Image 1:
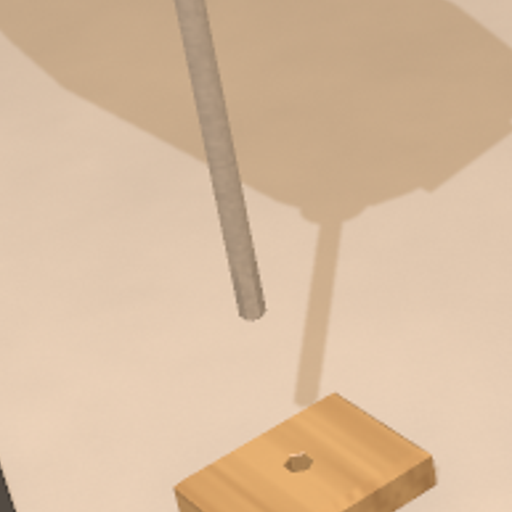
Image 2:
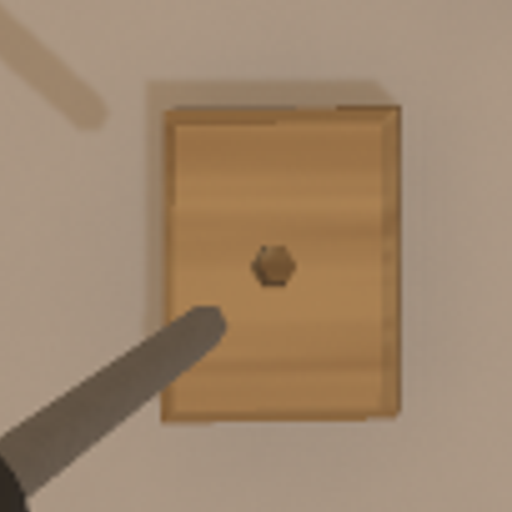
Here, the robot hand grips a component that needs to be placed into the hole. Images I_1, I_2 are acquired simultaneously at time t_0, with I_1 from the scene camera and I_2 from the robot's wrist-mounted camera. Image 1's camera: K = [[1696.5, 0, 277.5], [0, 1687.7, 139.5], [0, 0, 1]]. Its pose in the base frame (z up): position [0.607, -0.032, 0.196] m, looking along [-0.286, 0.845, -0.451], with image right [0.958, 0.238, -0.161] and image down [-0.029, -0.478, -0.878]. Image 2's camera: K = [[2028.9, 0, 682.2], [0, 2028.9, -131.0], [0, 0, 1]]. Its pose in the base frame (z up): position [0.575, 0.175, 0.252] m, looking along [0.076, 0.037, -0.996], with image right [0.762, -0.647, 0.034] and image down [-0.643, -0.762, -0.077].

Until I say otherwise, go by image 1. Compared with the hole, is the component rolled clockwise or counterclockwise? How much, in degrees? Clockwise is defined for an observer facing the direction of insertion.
Can't tell exactly from this view: probably between 5 degrees clockwise and 26 degrees counterclockwise. I'd look again from closer, or from another side.
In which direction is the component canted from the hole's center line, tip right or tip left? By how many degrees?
0 degrees
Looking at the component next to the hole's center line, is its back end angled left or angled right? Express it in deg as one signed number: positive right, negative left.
0
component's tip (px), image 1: (253, 314)
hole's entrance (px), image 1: (298, 462)
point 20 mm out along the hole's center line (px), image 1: (279, 363)
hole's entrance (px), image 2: (272, 266)
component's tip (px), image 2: (206, 325)
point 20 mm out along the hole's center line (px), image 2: (239, 289)
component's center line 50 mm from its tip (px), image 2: (66, 428)
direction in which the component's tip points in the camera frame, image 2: [-0.03, 0.08, 1.00]
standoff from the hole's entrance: 2.98 cm
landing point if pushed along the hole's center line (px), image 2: (260, 285)
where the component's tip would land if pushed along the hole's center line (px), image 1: (283, 464)
